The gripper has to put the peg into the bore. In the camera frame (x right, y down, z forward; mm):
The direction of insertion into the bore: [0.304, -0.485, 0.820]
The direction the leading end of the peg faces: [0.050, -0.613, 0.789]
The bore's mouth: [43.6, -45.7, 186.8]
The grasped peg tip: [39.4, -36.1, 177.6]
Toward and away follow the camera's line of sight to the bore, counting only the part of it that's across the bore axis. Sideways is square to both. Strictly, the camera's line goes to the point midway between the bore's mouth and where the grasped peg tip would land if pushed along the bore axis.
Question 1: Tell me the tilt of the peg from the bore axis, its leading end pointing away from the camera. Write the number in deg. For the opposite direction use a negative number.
-4

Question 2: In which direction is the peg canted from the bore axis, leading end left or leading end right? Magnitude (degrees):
16° left

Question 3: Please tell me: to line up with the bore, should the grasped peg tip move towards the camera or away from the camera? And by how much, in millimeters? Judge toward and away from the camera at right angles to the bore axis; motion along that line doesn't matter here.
3.5 mm towards
